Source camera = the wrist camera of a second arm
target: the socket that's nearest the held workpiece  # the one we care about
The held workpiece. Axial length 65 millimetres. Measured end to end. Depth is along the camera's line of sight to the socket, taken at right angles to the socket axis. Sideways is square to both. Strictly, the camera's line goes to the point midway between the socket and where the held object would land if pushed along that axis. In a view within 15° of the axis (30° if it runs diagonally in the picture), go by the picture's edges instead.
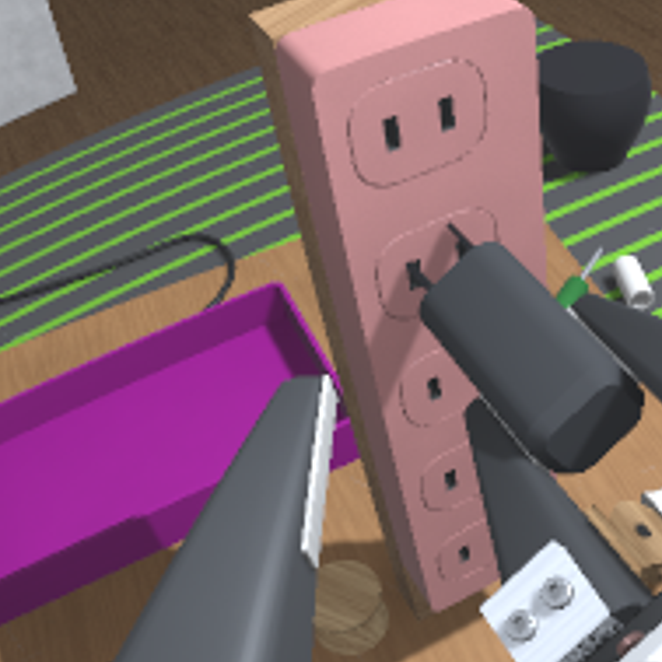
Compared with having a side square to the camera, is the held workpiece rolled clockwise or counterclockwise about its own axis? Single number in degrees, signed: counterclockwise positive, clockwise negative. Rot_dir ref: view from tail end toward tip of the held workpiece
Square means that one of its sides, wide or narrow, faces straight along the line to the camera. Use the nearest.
3
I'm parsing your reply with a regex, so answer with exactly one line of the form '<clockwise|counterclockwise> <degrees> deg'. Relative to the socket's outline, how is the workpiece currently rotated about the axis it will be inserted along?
counterclockwise 29 deg
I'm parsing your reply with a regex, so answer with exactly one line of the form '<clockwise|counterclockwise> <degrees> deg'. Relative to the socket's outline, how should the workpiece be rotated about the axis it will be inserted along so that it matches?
clockwise 29 deg
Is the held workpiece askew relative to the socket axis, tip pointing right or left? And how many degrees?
0°
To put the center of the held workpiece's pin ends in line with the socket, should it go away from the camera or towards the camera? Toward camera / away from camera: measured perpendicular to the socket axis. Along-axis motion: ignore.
Away
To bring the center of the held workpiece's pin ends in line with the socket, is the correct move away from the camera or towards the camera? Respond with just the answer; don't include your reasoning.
Away
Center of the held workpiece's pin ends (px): (434, 249)
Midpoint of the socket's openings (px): (439, 264)
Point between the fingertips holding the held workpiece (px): (528, 355)
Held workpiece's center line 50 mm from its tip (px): (552, 382)
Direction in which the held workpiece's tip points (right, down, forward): [-0.54, -0.64, 0.55]
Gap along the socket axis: 0 mm
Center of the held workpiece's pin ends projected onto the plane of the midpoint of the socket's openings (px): (433, 248)
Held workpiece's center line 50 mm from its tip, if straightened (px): (552, 382)
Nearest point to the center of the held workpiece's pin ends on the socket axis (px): (440, 265)
